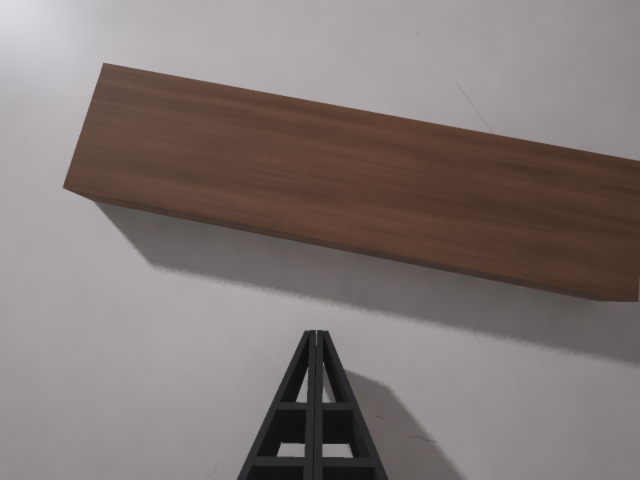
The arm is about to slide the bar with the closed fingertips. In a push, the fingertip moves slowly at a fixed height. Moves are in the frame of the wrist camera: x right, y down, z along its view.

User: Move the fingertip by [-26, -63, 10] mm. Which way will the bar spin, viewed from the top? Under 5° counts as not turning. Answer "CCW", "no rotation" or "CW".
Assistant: CW

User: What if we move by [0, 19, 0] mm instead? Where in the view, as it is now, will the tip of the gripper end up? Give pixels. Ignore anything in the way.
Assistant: [316, 409]
